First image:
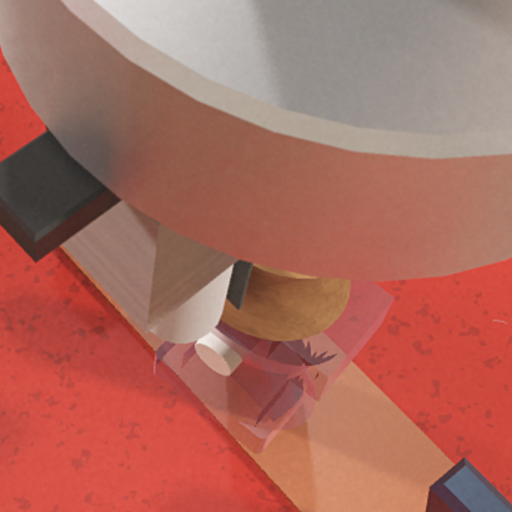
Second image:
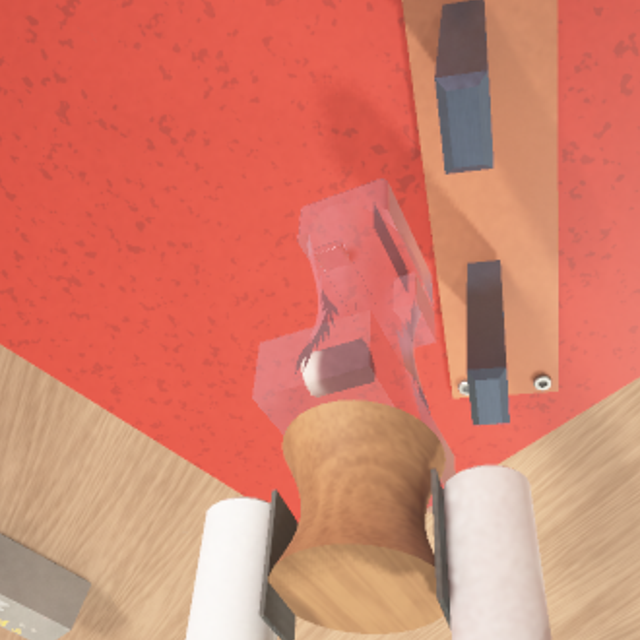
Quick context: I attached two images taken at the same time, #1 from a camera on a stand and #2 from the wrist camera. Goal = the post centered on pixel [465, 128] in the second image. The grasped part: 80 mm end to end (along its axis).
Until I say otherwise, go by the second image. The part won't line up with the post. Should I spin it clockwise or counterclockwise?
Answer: Spin it 13° clockwise.

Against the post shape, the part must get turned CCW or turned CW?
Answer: CW

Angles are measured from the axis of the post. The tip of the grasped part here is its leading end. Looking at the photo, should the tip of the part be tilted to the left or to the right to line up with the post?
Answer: To the right.

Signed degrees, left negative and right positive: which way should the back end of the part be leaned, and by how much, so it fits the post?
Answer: -6°

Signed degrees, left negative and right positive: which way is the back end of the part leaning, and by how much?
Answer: +6°

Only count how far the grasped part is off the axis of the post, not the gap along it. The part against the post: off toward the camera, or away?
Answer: away

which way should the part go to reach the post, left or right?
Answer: right

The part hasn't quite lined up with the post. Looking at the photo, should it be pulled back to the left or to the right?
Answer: It should be pulled back to the right.

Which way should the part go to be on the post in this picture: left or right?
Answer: right

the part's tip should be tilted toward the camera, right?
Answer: no

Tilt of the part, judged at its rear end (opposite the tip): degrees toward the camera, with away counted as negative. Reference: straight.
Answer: -9°

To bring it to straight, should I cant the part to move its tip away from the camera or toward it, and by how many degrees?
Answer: Tip away from the camera, 9°

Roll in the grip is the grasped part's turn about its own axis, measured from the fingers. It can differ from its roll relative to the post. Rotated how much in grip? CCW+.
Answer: +9°

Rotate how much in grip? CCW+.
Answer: -9°

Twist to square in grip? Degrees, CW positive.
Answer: +9°
